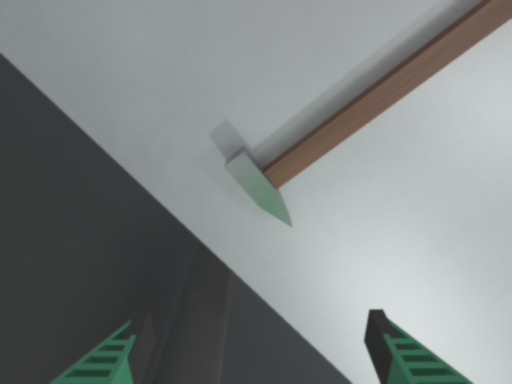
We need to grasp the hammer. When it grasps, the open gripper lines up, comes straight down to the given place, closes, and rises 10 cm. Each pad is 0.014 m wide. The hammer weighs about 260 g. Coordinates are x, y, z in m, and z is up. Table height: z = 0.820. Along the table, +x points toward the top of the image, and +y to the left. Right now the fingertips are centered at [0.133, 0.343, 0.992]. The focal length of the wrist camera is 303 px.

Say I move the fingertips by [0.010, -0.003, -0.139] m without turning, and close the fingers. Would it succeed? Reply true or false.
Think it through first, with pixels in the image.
Open fingertips: [211, 176] and [313, 175]
Their height above the table: 0.032 m
Way in: clear.
Between the pads: nothing. They close 0.011 m short of it.
Answer: false

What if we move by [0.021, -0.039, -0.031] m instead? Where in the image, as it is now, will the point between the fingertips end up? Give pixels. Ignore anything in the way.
[346, 234]

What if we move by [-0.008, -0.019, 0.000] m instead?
[308, 340]

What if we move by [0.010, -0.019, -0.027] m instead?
[302, 260]
